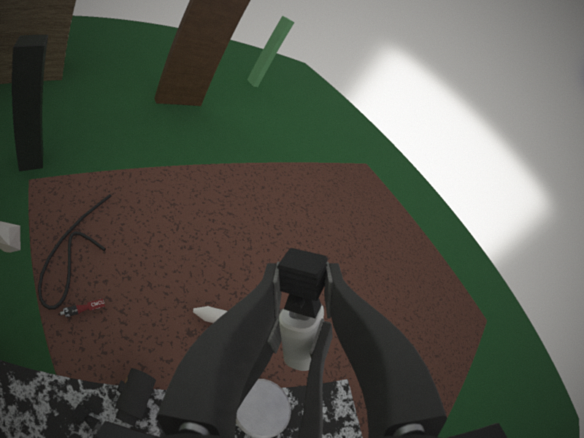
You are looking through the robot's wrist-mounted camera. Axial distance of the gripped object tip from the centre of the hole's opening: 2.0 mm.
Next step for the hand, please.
Move the gripped object 2.4 mm left and 3.0 mm to the far side. Then push it straight in.
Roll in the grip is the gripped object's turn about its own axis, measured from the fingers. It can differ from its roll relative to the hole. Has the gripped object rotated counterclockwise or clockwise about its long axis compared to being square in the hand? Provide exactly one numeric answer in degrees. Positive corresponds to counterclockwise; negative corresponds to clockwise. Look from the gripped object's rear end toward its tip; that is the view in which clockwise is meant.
-21.3
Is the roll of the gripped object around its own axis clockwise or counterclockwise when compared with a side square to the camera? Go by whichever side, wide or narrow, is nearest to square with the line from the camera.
Clockwise
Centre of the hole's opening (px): (297, 314)
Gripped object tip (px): (302, 315)
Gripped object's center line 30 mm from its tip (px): (302, 272)
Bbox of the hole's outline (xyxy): [288, 308, 307, 320]
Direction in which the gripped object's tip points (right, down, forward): [0.02, 0.86, 0.51]
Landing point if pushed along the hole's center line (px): (302, 318)
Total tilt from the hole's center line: 1.5°
